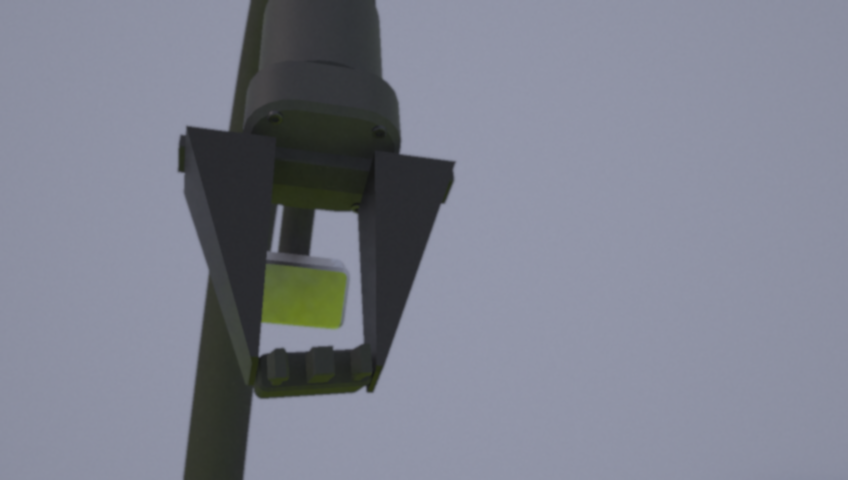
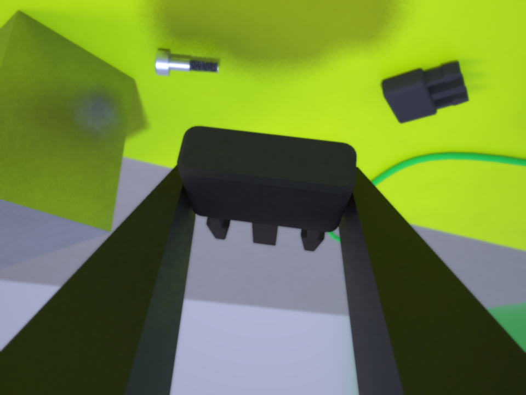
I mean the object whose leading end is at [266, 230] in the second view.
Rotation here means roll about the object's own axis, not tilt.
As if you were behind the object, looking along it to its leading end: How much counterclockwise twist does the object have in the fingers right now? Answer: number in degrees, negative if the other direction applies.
-7
